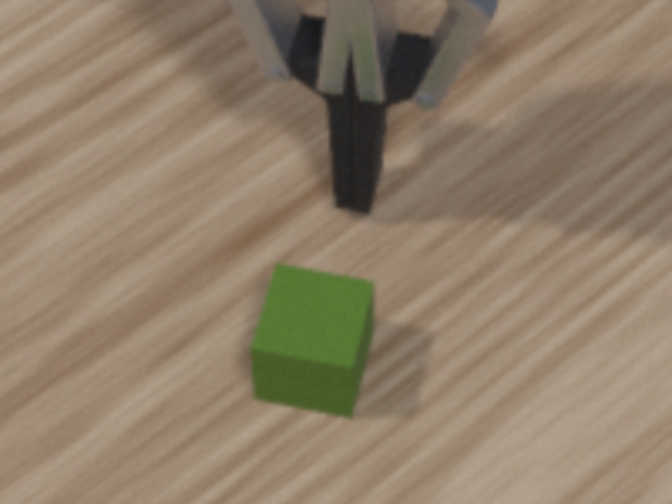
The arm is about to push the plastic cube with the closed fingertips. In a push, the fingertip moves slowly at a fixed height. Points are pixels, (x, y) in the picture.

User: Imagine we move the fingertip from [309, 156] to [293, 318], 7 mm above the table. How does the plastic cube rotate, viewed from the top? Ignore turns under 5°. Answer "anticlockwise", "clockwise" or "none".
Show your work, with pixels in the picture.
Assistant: In the picture, it goes mostly down.
The center of mass is at [314, 341]. Projected to the push's height, it's at [314, 353].
The push's line passes left of the center of mass.
Pushing down, left of the center of mass, turns it counterclockwise.
Answer: anticlockwise
